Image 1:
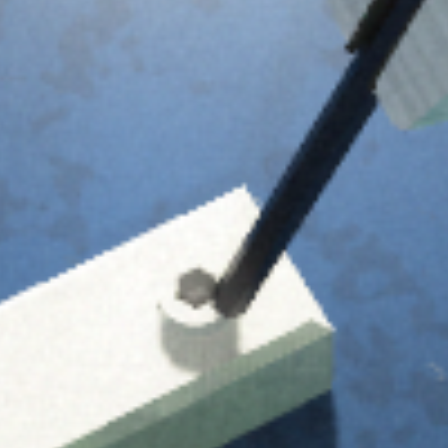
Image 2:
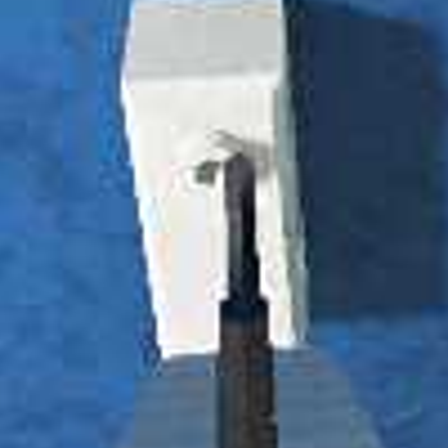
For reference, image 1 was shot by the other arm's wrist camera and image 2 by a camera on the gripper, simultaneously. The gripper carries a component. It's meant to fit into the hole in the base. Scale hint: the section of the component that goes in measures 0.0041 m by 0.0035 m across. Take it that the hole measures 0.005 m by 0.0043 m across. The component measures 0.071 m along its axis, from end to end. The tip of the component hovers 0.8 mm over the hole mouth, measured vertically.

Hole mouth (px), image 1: [196, 287]
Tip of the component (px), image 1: [227, 304]
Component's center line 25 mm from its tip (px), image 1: [310, 169]
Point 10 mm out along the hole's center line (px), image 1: [192, 243]
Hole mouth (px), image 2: [211, 173]
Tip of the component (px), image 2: [239, 166]
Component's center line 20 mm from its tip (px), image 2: [242, 257]
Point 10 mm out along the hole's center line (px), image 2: [207, 243]
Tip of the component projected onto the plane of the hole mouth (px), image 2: [239, 161]
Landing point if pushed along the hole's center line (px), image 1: [227, 307]
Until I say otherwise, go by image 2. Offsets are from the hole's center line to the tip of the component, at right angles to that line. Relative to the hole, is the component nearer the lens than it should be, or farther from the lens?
Nearer
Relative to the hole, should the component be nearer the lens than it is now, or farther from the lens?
Farther
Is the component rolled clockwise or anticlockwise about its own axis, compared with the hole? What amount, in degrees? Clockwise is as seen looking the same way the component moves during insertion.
Hard to tell from this view: somewhere between 10° clockwise and 19° anticlockwise. A closer look or another angle would help.
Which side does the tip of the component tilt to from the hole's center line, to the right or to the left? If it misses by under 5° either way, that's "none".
none
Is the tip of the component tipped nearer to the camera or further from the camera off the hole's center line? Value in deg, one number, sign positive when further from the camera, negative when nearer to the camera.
21
